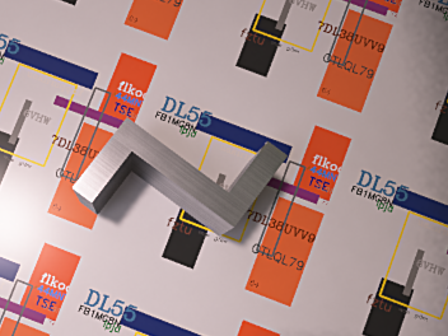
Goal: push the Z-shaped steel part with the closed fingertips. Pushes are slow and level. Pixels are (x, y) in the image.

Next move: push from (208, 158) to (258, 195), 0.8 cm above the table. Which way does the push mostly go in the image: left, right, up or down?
right

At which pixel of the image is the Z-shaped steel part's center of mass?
(176, 180)

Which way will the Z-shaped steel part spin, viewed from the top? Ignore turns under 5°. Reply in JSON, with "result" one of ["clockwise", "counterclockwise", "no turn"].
{"result": "clockwise"}
